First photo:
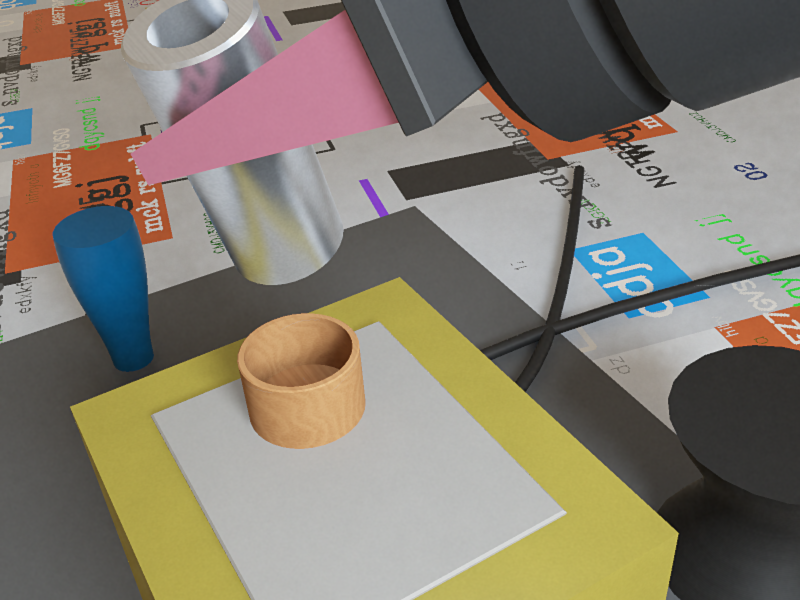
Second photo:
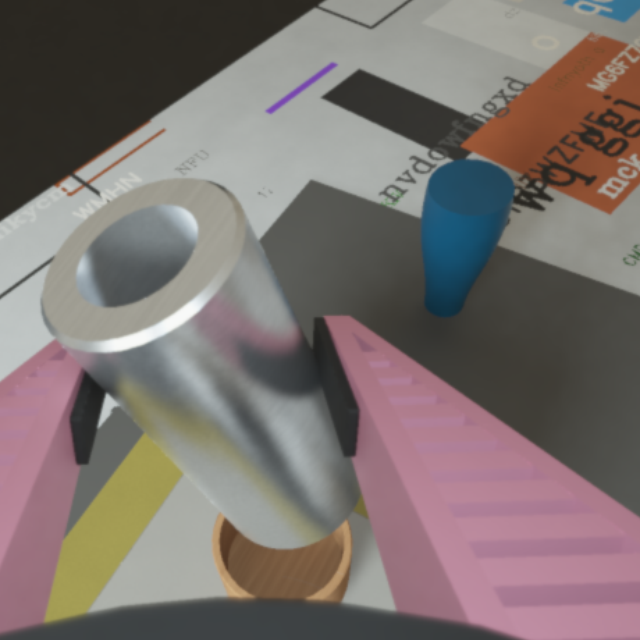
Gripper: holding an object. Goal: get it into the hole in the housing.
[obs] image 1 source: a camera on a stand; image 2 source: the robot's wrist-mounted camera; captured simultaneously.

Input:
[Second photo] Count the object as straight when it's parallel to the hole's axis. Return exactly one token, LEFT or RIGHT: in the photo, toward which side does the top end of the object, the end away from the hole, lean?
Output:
LEFT

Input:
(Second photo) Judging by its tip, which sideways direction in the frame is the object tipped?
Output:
Right

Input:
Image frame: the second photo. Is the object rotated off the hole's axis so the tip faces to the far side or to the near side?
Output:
near side

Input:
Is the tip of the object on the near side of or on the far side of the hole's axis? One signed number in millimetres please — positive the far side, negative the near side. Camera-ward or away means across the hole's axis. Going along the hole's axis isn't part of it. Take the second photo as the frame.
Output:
0
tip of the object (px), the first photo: (287, 240)
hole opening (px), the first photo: (298, 350)
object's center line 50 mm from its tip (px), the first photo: (219, 91)
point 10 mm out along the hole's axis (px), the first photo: (293, 322)
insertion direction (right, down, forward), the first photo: [0.06, 0.80, 0.59]
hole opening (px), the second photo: (281, 539)
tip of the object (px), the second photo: (291, 477)
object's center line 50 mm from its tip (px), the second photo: (192, 335)
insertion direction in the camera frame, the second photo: [0.12, 0.56, 0.82]
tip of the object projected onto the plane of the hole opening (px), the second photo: (296, 536)
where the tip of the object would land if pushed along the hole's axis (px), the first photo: (303, 341)
